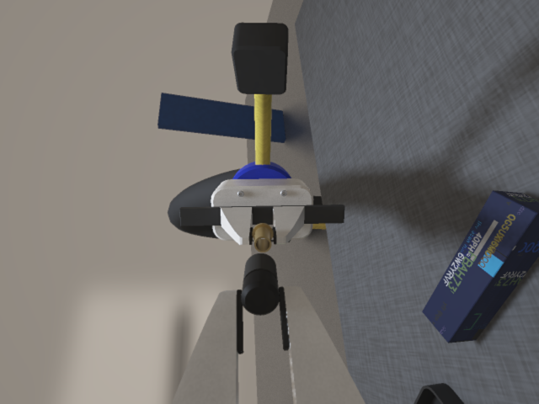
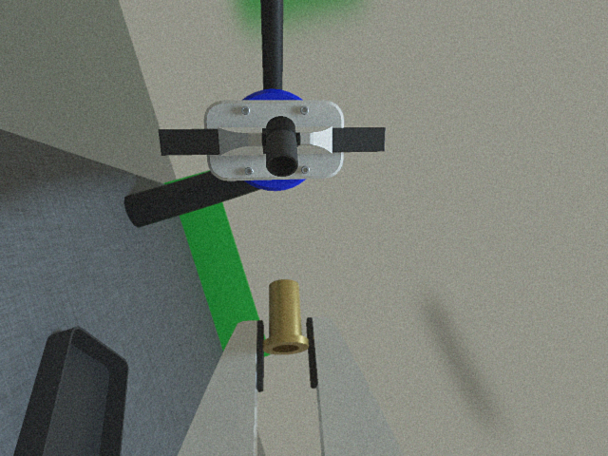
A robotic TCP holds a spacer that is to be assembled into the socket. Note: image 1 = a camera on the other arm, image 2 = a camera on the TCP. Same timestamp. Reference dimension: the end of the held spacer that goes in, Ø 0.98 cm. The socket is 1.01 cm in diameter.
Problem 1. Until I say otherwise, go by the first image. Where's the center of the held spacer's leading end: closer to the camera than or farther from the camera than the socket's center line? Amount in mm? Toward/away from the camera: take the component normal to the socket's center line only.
farther, 8.6 mm
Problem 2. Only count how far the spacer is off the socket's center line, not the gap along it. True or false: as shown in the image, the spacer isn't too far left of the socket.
True
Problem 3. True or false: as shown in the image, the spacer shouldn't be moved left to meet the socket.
False
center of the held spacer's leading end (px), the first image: (262, 244)
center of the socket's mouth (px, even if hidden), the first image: (260, 267)
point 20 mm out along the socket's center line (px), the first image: (260, 248)
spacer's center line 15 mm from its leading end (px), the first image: (262, 235)
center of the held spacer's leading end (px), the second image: (283, 286)
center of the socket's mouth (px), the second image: (282, 166)
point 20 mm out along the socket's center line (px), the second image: (283, 206)
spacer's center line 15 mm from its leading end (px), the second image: (285, 332)
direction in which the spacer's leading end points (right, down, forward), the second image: [-0.07, -0.81, 0.58]
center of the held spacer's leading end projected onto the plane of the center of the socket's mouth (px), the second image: (280, 181)
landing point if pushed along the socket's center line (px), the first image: (263, 286)
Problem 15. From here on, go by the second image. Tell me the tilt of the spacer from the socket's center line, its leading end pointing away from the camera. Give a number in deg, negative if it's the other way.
0.0
